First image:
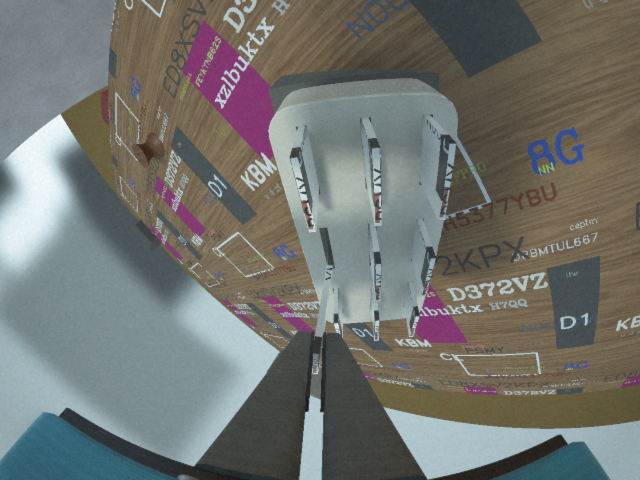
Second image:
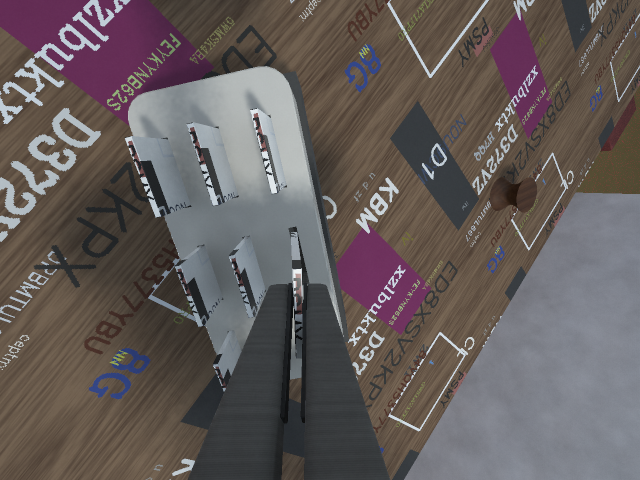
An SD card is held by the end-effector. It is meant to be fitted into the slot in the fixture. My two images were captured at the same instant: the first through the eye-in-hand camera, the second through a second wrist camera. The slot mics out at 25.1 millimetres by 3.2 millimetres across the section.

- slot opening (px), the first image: x=327, y=250
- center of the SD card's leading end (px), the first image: x=327, y=284
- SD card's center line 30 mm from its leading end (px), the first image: x=316, y=359
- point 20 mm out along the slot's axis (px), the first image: x=327, y=290
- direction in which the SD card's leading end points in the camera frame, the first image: [0.14, -0.72, 0.68]
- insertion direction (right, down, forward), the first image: [0.03, -0.71, 0.70]
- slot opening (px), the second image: x=299, y=256
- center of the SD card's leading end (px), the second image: x=295, y=265
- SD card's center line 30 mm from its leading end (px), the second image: x=298, y=311
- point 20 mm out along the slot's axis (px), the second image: x=295, y=278
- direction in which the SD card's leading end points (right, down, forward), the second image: [-0.11, -0.28, 0.95]
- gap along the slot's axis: 15 mm
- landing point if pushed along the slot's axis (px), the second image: x=298, y=250
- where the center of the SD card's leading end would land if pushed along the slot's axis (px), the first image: x=328, y=254
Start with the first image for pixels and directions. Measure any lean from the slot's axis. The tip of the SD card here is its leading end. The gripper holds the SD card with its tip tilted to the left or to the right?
The tip is tilted to the right.
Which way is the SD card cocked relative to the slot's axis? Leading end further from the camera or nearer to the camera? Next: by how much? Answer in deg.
nearer, 0.9°
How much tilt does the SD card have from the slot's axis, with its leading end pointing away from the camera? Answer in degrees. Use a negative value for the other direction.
-0.9
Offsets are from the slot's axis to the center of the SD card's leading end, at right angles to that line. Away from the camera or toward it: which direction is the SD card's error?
Away from the camera.
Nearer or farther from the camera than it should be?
farther
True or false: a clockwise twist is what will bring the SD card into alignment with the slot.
False
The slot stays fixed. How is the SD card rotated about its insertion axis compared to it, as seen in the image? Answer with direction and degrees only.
clockwise 10.9 degrees
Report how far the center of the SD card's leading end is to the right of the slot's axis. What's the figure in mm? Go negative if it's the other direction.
0
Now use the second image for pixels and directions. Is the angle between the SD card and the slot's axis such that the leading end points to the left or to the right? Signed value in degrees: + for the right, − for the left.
-5.7
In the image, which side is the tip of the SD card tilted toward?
Left
